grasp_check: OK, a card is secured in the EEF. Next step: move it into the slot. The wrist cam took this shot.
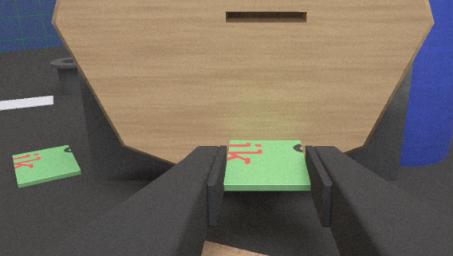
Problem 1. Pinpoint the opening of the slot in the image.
(266, 17)

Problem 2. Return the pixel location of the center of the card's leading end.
(265, 142)

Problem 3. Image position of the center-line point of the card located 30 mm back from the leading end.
(267, 184)

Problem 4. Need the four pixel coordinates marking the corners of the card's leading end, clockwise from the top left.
(230, 140), (300, 140), (299, 145), (230, 145)

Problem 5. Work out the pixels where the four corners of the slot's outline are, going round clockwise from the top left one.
(225, 11), (306, 11), (306, 22), (225, 22)

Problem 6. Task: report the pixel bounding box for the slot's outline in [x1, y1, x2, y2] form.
[225, 11, 306, 22]

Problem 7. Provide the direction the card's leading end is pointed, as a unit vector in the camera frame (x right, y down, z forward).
[0.00, -0.37, 0.93]

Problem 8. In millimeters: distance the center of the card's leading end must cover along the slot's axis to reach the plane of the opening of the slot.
Can't tell exactly from nearly end-on: about 0 to 11 mm. A side view would help.

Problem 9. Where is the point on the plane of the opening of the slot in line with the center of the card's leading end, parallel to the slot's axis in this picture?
(265, 141)

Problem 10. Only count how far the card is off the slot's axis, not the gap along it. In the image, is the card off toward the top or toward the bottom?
Bottom

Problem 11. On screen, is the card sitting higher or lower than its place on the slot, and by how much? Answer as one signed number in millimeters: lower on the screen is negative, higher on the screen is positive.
-41.8 mm

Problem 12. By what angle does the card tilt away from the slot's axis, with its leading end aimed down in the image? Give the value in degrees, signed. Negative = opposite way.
0

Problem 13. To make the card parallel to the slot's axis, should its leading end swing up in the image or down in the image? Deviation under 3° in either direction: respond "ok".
ok

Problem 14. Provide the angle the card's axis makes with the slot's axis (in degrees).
0°
